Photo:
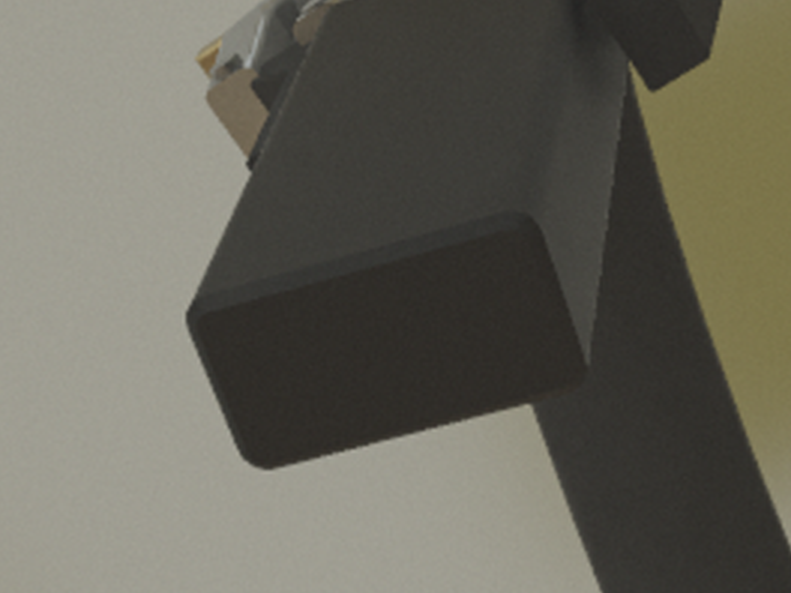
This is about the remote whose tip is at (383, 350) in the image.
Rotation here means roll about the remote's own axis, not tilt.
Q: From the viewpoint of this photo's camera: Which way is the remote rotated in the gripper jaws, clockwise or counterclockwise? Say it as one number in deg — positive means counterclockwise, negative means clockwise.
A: -16
